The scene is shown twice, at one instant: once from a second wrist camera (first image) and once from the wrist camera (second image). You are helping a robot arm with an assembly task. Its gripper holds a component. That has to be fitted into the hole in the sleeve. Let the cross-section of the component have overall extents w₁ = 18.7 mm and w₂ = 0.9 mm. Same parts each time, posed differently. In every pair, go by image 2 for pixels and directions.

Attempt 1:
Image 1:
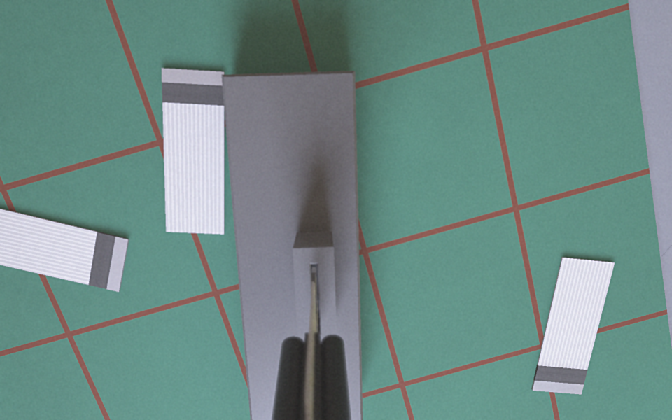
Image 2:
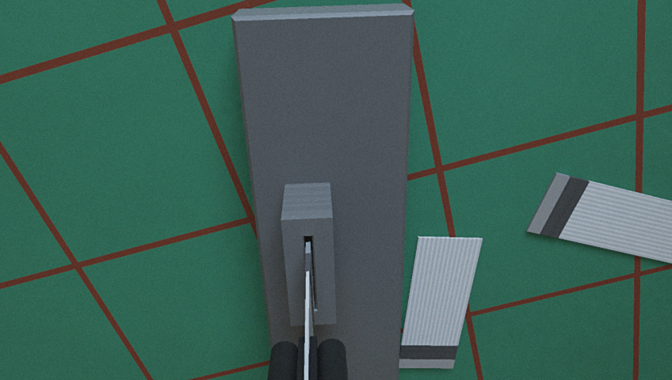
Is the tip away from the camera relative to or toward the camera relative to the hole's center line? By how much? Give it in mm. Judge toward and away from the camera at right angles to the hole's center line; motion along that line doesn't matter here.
0.0 mm
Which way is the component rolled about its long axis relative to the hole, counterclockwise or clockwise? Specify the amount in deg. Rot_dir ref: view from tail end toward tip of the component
0°
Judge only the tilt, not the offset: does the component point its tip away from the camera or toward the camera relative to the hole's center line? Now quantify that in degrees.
0°
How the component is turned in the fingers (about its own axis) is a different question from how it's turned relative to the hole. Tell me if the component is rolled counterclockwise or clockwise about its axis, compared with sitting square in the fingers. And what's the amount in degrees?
0°
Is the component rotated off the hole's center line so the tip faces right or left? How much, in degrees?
0°

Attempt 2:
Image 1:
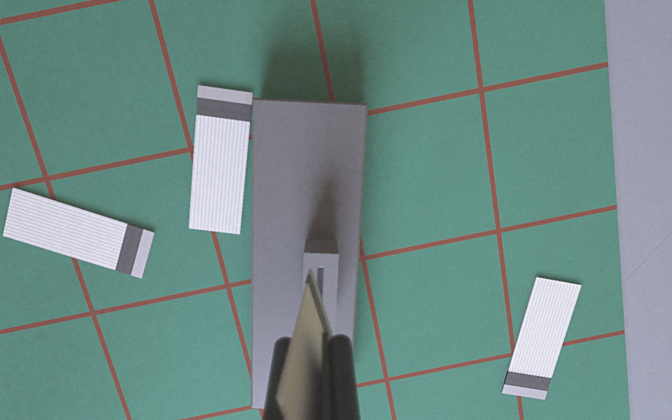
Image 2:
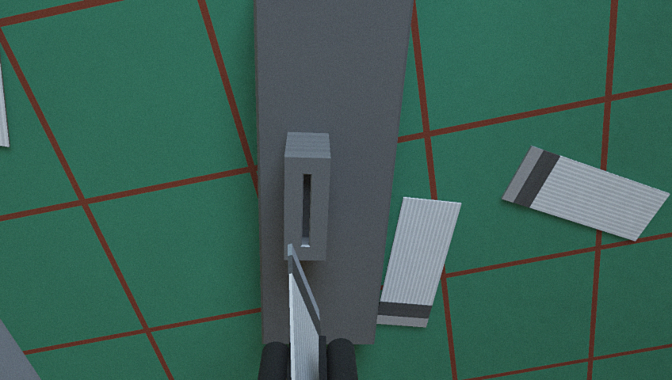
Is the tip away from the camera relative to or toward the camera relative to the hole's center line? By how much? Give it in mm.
6.5 mm away
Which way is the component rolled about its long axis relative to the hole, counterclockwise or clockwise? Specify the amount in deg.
19° counterclockwise
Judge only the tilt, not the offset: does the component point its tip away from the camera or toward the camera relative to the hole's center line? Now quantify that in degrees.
0°
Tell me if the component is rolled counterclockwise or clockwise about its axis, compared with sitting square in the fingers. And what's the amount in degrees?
15° counterclockwise
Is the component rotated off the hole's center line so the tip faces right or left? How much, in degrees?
3° left

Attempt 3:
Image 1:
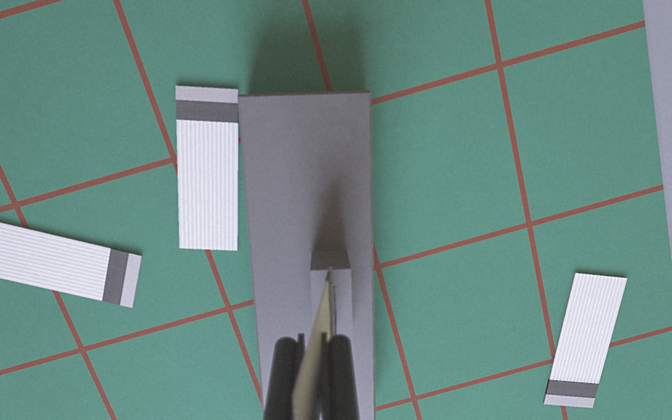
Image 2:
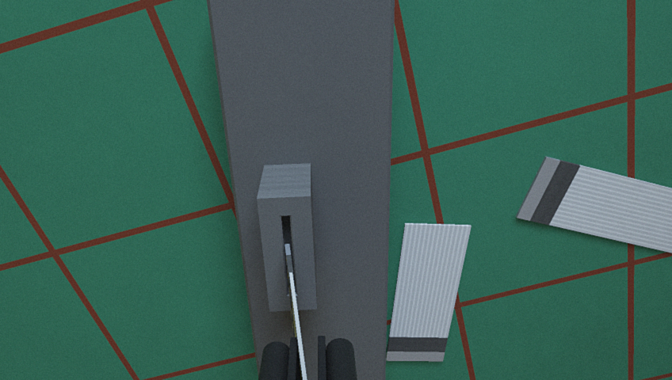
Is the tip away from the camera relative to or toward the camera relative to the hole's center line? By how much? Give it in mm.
5.8 mm away
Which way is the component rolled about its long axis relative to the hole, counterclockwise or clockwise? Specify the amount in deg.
0°
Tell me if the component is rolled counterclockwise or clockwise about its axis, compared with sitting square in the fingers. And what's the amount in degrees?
0°
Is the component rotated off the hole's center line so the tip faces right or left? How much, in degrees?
7° left

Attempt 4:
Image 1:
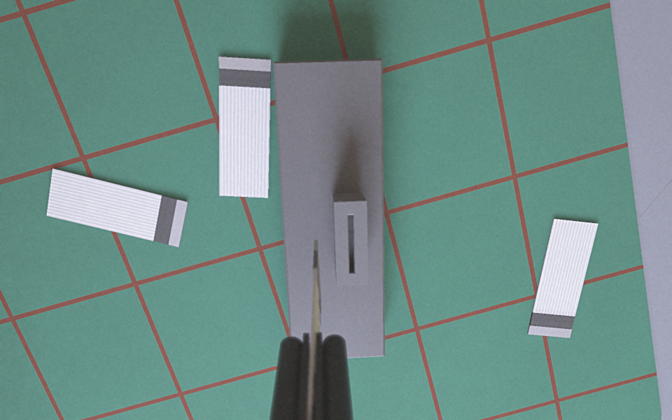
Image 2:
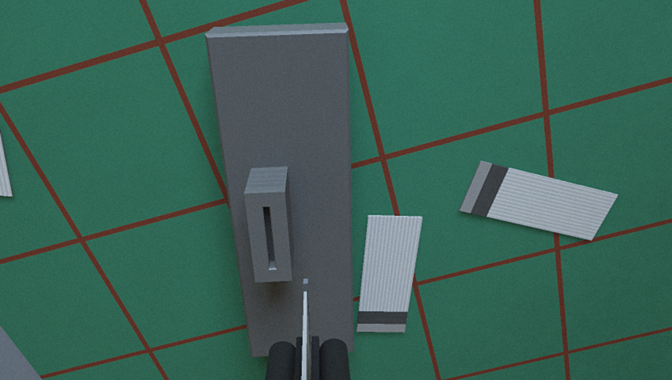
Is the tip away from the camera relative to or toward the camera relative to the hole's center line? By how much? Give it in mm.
1.4 mm away
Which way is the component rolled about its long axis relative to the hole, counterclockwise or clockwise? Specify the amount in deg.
0°
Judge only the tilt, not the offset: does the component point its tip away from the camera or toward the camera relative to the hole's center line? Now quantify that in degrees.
22° away
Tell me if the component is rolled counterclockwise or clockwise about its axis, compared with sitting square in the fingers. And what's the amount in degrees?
0°
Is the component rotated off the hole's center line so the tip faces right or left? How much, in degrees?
1° right
